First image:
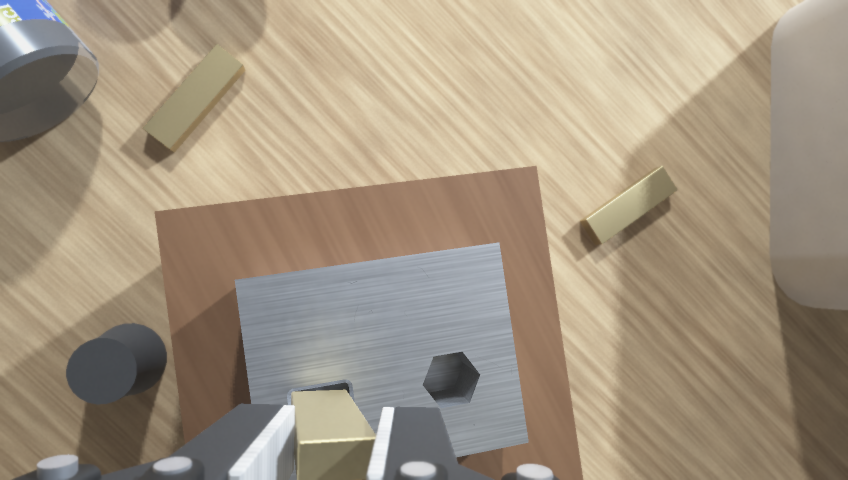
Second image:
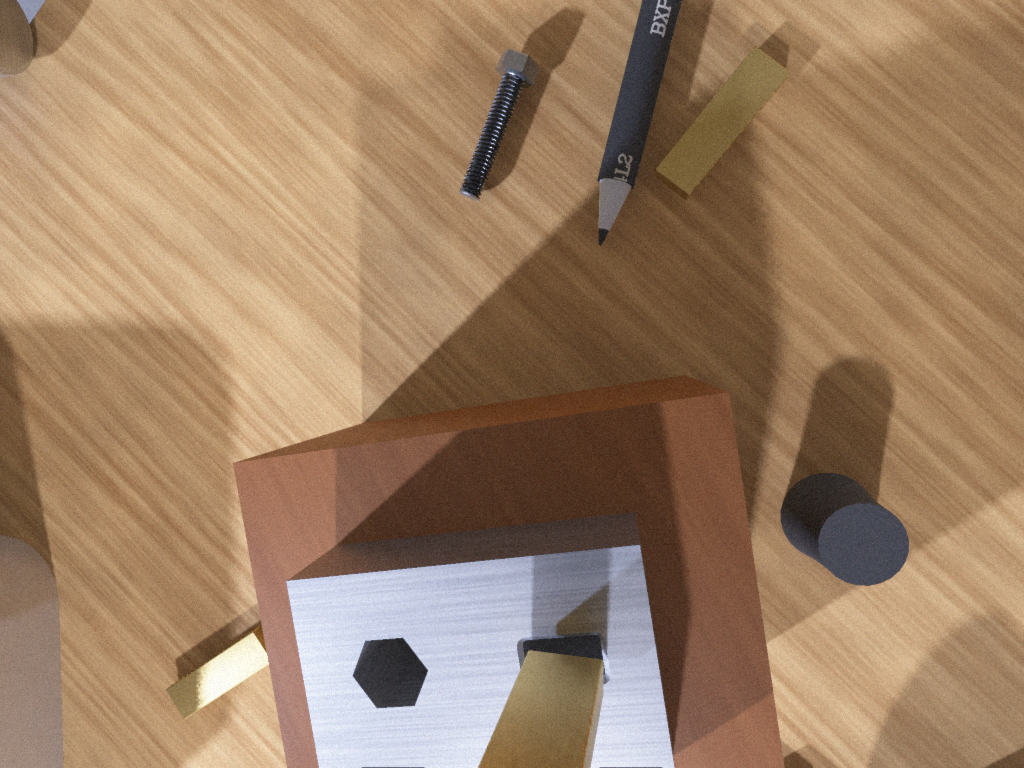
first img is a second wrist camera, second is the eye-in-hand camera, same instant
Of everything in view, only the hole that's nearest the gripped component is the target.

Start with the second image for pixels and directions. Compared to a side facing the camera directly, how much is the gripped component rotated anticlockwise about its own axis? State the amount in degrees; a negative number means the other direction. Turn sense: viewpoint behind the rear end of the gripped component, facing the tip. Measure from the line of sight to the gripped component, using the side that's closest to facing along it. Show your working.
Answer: Across its tip, its midline runs from (528, 667) to (603, 677)
Square to the camera, that would run from (529, 658) to (602, 687)
So it's rolled about 16° anticlockwise
Final answer: +16

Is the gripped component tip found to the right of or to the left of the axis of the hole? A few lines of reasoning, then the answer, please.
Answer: Tip at (565, 672), hole at (563, 660)
Gap along the axis ≈ 3.3 mm
Pushed straight in, it lands at (566, 663)
Its miss has a component of 3.8 px to the right
Scale that way ≈ 5.33 px/mm
Offset = 3.8 / 5.33 = 0.7 mm
Final answer: Right

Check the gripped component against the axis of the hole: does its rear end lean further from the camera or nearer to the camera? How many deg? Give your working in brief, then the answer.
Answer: If it were straight, the gripped component would be seen about 30° from end-on
It's seen about 32° from end-on
Its rear end leans 32 - 30 = 2° further from the camera, so its tip points nearer to the camera
Final answer: 2 degrees further

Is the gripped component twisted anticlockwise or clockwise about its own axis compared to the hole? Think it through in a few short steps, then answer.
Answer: Across its tip, its midline runs from (528, 667) to (603, 677)
Matched to the hole, that would run from (528, 673) to (603, 672)
So it's rolled about 9° clockwise
Final answer: Clockwise

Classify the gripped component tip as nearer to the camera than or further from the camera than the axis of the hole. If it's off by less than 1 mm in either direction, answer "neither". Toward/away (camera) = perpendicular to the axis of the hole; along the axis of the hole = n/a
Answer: neither

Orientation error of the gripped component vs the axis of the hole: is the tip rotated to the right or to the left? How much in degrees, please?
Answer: 5 degrees right

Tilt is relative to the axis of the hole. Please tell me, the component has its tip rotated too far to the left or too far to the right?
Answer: Too far to the right.
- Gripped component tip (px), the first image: (318, 404)
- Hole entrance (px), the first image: (321, 403)
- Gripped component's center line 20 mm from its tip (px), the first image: (325, 423)
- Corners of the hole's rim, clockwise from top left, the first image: (290, 392), (348, 382), (352, 413), (294, 424)
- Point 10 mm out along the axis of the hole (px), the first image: (321, 412)
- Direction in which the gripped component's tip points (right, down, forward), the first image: [-0.24, 0.07, 0.97]
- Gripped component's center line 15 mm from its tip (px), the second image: (549, 724)
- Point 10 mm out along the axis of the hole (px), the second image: (558, 690)
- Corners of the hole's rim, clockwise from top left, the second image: (521, 643), (599, 637), (605, 679), (527, 684)
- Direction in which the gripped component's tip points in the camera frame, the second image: [0.25, -0.09, 0.96]
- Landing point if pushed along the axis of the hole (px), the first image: (319, 401)

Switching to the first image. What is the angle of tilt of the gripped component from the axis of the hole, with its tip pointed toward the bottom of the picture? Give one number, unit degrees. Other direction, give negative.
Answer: +1
